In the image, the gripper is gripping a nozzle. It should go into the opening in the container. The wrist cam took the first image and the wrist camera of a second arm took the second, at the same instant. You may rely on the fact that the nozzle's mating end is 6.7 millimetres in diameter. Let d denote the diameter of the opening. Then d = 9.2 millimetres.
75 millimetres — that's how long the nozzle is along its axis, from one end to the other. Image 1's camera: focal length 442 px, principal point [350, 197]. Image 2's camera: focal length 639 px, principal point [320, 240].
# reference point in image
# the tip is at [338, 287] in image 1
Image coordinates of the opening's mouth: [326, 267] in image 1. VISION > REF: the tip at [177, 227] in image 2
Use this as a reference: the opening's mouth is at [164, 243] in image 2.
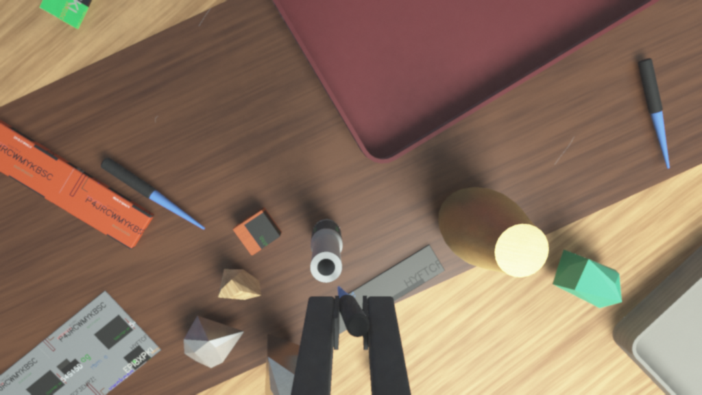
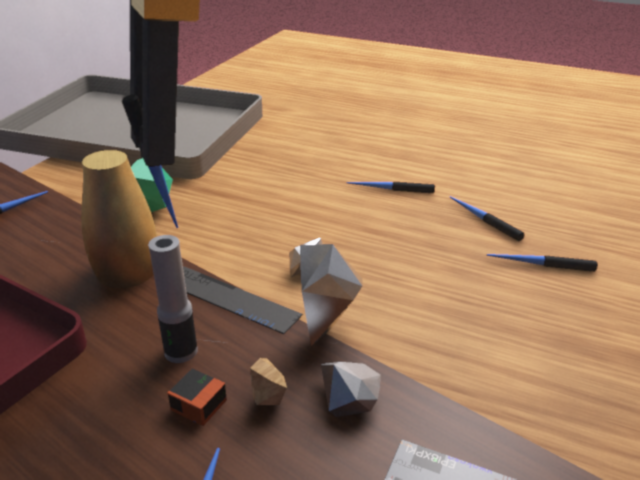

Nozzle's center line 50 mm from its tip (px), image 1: [349, 309]
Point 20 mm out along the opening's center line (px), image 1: [325, 280]
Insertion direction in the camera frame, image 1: [-0.05, -0.14, 0.99]
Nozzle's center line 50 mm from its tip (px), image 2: [146, 144]
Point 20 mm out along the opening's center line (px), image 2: [158, 210]
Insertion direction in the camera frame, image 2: [0.00, 0.84, 0.55]
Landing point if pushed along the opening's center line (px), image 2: [178, 232]
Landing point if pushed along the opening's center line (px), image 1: [338, 285]
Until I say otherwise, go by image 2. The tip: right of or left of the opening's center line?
Right
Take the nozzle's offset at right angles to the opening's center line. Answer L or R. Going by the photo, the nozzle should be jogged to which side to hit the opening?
L
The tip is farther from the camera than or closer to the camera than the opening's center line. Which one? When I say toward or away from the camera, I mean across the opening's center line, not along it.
Farther
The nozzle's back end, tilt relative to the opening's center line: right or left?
Left
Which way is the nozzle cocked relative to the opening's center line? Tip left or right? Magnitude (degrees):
Right, 10.5°
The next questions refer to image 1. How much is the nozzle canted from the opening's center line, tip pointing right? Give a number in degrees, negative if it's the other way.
-3.9
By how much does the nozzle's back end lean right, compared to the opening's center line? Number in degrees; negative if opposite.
3.9
